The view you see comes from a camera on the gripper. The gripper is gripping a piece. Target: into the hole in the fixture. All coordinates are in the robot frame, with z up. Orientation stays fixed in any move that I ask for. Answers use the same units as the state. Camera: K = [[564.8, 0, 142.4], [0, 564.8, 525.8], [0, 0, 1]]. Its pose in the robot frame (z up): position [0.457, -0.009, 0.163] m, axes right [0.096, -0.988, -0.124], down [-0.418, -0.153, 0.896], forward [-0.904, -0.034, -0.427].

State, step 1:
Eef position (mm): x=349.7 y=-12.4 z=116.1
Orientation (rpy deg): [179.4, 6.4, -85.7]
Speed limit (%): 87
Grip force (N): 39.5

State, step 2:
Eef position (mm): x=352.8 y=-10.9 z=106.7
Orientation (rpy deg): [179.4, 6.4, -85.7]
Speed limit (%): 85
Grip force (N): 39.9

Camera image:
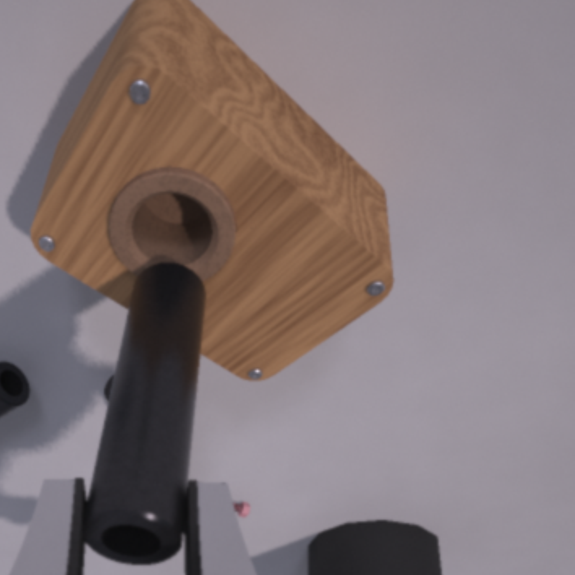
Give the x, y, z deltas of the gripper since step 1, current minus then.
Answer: x=3.1 y=1.5 z=-9.4

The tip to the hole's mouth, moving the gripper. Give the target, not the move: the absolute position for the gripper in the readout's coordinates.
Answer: x=368.3 y=-8.9 z=103.0
